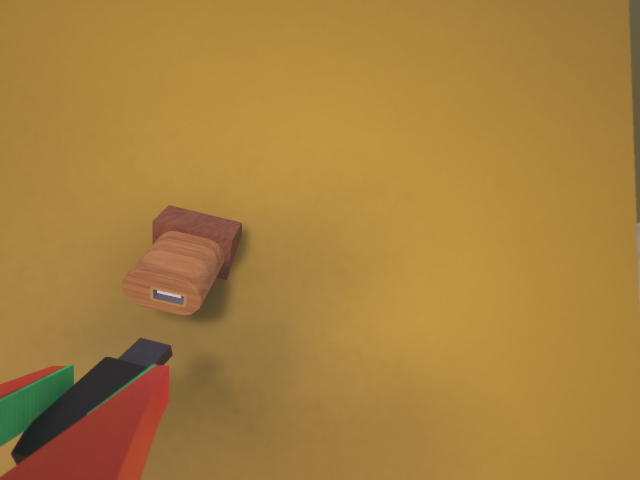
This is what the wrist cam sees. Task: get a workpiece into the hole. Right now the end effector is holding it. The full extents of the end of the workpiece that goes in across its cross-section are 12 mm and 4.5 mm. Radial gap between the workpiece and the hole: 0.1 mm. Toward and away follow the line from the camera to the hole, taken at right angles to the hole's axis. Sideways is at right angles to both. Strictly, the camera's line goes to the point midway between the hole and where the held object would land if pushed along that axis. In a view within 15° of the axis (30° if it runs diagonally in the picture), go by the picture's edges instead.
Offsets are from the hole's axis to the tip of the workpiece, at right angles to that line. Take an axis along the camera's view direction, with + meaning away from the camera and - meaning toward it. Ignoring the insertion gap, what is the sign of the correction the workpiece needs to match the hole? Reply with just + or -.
+
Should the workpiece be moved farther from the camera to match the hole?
Yes
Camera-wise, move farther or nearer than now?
Farther
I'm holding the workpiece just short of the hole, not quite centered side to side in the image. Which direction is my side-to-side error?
Rightward.
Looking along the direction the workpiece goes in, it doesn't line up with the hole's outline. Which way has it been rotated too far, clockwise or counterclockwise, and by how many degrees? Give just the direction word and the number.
counterclockwise 12
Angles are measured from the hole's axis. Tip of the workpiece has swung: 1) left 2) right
2
